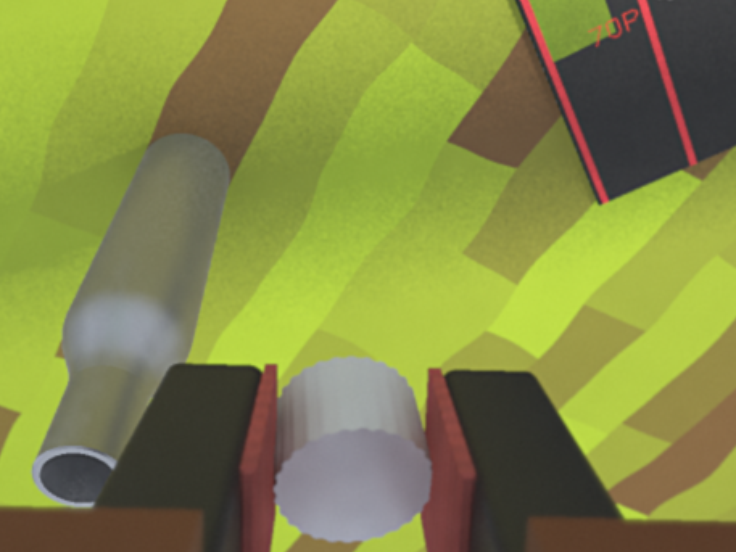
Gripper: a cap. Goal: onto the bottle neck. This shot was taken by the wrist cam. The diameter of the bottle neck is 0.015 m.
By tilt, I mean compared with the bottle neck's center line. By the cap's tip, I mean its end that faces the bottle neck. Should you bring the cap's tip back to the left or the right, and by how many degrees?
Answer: The right, 2°
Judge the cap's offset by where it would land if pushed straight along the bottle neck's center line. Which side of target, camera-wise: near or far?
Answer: Near.
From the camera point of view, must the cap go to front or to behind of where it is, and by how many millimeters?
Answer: To behind, 26.9 mm
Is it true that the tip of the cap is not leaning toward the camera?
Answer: Yes
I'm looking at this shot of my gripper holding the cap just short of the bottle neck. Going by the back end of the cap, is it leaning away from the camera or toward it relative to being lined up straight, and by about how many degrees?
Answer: Toward the camera, 3°
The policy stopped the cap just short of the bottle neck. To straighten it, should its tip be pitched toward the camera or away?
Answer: Its tip should be pitched toward the camera.
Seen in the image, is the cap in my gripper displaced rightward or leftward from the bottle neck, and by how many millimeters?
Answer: Rightward, 38.5 mm
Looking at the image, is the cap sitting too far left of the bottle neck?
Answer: No
